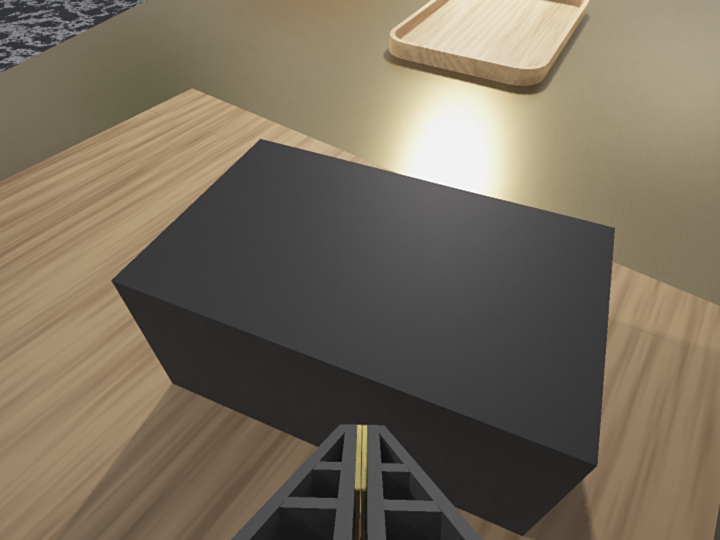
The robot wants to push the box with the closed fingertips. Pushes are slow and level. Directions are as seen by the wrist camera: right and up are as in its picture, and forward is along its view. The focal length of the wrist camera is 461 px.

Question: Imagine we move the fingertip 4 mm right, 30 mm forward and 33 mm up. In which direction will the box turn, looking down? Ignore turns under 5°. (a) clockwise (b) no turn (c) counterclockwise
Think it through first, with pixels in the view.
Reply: The push goes from (361, 448) to (374, 313).
In the view, it goes mostly up.
The center of mass is at (374, 312). Projected to the push's height, it's at (377, 260).
The push's line passes through the center of mass.
Pushing up, through the center of mass, slides it with almost no turn.
Answer: b

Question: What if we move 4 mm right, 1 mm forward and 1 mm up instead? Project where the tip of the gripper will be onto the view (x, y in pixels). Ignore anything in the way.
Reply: (374, 442)

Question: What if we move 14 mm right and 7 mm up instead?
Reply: (412, 421)

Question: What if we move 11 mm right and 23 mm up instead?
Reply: (402, 363)

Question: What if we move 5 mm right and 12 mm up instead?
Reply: (379, 405)
